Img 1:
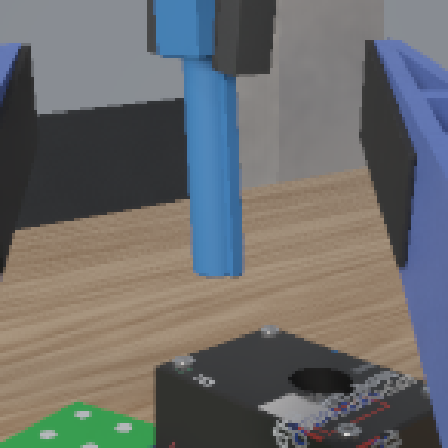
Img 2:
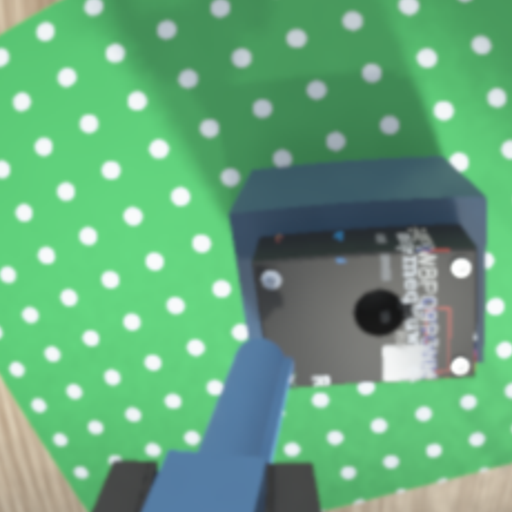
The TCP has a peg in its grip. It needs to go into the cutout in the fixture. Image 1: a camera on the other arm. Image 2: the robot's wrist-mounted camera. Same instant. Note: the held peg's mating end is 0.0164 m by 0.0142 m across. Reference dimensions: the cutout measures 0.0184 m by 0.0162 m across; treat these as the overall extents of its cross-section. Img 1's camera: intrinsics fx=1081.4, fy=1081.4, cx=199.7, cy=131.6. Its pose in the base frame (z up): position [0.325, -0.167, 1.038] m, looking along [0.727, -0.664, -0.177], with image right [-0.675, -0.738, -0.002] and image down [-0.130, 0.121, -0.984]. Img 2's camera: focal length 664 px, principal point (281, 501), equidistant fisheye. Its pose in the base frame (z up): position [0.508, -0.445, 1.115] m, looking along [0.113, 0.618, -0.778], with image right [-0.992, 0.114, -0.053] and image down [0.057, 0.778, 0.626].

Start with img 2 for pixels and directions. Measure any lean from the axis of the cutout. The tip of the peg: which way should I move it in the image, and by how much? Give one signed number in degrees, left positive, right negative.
3.7°
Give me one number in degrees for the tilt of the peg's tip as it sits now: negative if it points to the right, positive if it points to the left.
-3.7°
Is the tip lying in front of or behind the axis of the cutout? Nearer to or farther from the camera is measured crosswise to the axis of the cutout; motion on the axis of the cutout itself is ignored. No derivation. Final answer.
Behind
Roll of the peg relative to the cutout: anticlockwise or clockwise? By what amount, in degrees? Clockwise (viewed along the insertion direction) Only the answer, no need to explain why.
Clockwise, 8.1°
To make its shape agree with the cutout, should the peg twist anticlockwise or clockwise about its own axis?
Anticlockwise
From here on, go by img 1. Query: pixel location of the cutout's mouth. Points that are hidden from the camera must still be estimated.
(320, 380)
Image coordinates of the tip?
(219, 271)
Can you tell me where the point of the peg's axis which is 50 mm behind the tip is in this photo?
(210, 90)
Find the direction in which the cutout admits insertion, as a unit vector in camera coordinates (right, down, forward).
[0.00, 0.98, 0.18]
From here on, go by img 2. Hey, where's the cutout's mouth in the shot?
(379, 313)
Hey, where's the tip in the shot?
(260, 359)
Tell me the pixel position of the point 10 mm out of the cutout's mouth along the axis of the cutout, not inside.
(382, 326)
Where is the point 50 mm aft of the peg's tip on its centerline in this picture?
(227, 464)
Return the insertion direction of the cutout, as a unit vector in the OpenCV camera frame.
[0.05, -0.63, 0.78]
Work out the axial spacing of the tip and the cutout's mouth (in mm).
21 mm
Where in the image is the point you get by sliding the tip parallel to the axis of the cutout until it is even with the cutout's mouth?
(265, 329)
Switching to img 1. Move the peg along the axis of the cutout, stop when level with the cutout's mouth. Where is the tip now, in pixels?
(218, 345)
